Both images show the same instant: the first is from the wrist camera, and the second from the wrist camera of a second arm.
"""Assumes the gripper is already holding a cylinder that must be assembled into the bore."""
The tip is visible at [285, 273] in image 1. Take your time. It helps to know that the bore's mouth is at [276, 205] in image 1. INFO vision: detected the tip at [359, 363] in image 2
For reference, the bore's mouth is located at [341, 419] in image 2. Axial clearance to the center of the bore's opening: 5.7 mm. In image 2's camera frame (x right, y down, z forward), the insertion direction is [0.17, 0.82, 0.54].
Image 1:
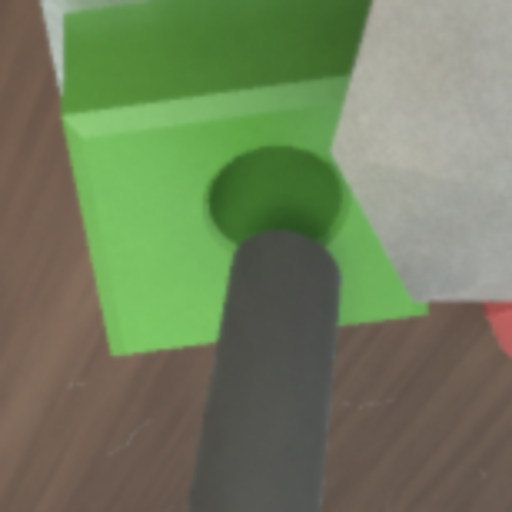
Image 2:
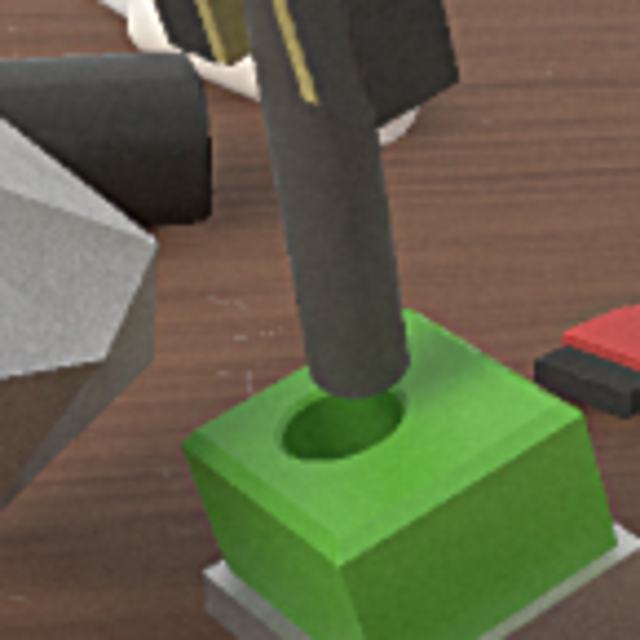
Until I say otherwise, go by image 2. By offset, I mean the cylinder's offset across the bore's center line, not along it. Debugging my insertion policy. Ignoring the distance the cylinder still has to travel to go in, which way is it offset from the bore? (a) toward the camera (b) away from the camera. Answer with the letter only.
b
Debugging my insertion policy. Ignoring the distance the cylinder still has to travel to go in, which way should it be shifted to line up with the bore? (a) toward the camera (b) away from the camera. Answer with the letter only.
a
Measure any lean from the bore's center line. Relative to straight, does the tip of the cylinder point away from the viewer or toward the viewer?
away
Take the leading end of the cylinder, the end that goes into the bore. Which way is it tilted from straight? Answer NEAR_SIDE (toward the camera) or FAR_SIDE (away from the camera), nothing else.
FAR_SIDE
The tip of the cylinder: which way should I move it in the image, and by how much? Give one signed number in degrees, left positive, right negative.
-6°
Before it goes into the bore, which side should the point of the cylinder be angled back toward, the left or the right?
It should be angled back toward the right.
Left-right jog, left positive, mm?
4.0 mm
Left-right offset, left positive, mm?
-4.0 mm
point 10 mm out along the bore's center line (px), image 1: [288, 271]
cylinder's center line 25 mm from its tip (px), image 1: [257, 478]
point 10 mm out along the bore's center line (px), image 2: [318, 350]
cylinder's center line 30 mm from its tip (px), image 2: [327, 164]
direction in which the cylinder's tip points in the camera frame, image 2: [0.00, 0.74, 0.68]
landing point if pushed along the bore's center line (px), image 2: [372, 402]
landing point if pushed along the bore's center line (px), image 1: [279, 236]
